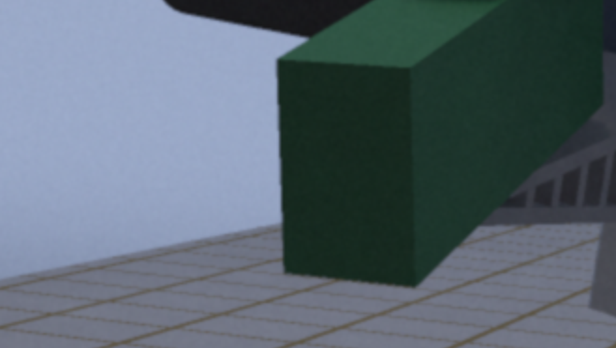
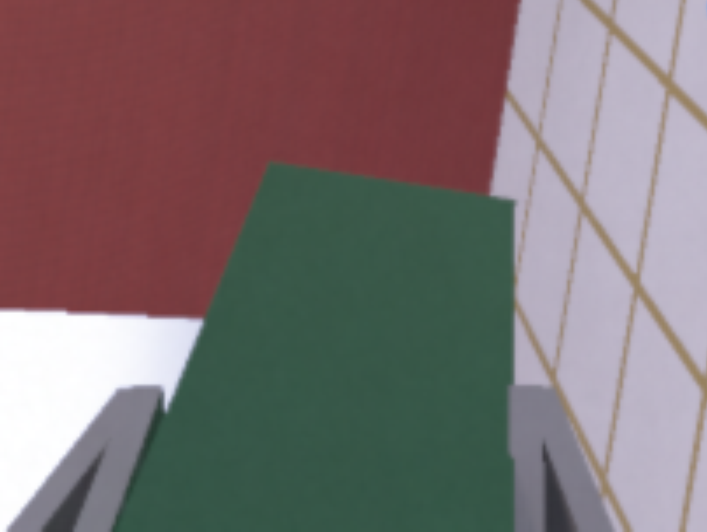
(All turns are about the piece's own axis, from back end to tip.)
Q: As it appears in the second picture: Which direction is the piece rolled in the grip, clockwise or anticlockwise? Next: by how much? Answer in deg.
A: clockwise, 9°
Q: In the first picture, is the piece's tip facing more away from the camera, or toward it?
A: toward
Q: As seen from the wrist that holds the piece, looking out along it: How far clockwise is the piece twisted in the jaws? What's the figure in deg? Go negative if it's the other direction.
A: 9
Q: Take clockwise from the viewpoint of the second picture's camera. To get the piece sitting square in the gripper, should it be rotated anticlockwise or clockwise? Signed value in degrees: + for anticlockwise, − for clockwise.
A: 9
